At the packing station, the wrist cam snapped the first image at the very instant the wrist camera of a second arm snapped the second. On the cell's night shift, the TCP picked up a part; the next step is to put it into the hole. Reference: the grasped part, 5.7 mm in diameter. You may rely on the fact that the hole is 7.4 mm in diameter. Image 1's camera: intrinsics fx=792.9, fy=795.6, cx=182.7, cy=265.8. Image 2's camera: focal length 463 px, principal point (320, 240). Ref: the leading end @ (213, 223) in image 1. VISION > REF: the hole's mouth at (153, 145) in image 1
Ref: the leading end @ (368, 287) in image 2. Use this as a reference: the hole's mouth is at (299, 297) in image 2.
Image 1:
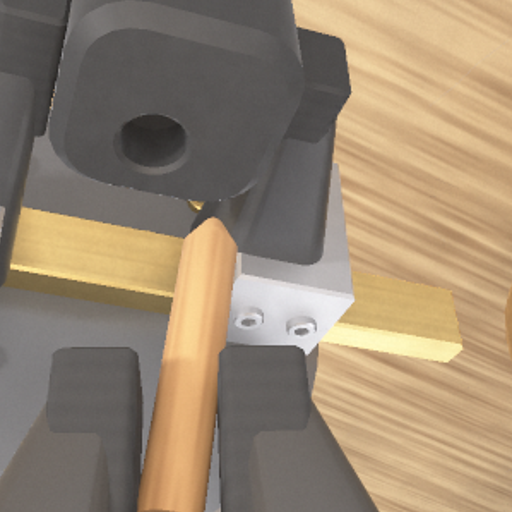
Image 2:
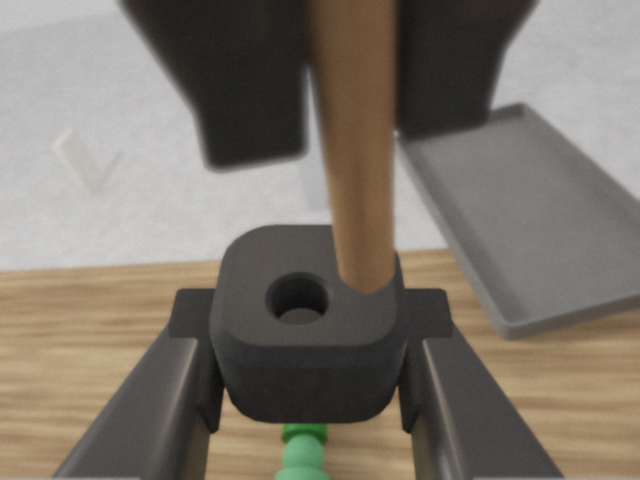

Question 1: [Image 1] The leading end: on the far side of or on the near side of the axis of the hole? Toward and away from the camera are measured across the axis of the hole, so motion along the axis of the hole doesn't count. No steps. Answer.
far side
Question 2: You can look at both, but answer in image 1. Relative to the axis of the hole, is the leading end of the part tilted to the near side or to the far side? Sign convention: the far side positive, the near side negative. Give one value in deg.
-2
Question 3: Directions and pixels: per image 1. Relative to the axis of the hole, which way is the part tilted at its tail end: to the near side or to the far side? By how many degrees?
2° to the far side
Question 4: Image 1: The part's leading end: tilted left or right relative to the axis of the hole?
right
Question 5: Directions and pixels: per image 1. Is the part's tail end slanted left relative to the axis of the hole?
yes
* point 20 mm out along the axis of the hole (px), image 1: (148, 292)
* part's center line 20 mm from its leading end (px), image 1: (188, 386)
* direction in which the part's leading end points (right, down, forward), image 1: [0.14, -0.78, 0.61]
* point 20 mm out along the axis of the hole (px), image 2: (292, 161)
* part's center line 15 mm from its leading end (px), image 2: (360, 183)
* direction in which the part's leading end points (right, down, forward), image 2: [0.12, 0.66, 0.74]
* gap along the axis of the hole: 6.2 mm
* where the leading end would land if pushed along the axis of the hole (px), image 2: (364, 321)
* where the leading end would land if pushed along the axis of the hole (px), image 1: (212, 183)
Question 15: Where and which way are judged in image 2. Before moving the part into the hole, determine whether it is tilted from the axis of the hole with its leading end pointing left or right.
right
